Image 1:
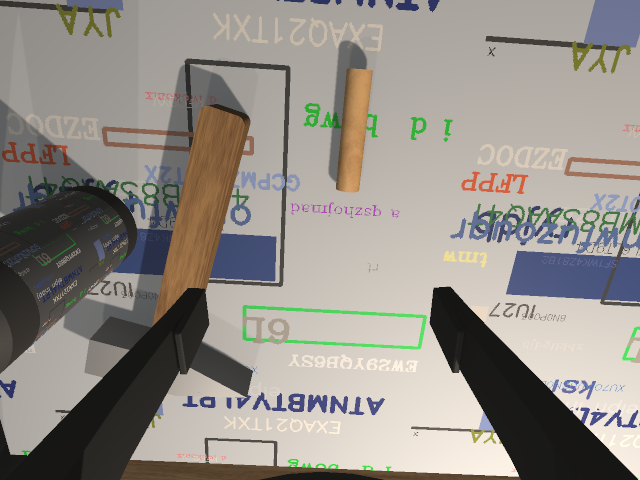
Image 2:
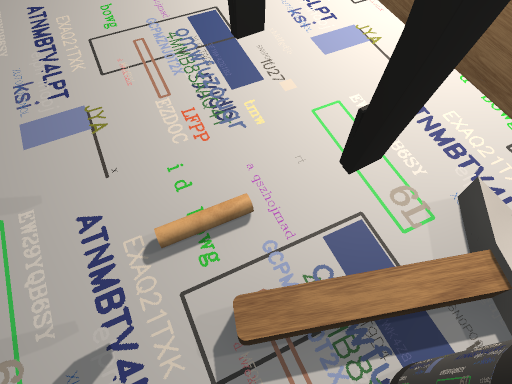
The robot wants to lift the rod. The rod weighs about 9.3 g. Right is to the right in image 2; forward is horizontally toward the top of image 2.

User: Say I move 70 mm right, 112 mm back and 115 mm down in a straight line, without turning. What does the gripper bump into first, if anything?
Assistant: The bottle
